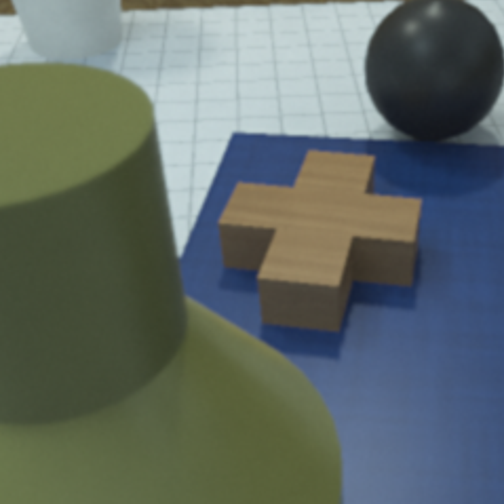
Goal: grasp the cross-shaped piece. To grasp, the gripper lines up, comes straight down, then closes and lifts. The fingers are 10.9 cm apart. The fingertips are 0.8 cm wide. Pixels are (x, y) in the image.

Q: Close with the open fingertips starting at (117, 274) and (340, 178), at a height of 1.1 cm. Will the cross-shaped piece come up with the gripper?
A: No
